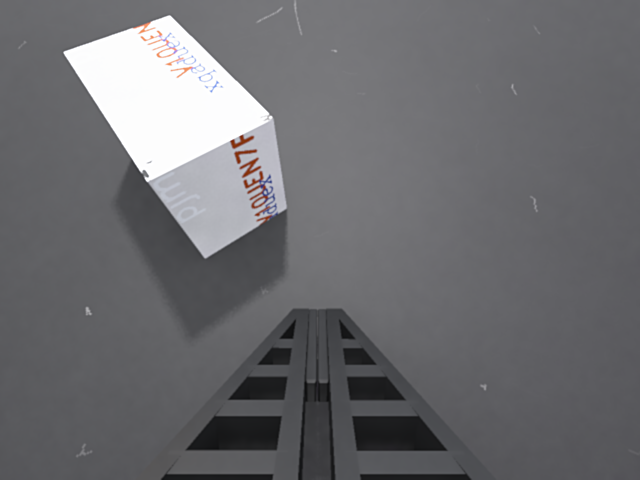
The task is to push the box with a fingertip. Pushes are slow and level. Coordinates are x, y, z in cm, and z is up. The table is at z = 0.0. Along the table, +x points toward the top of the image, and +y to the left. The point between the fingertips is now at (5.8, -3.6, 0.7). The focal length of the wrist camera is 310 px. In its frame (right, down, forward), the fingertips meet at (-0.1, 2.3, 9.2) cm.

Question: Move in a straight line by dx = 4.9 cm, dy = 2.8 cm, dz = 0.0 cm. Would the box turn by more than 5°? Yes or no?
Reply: Yes

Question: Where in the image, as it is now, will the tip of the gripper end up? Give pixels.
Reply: (242, 186)

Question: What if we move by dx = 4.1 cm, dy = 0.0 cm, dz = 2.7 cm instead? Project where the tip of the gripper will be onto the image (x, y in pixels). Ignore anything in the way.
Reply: (318, 148)

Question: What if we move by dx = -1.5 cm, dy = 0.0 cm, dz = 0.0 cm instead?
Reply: (317, 371)
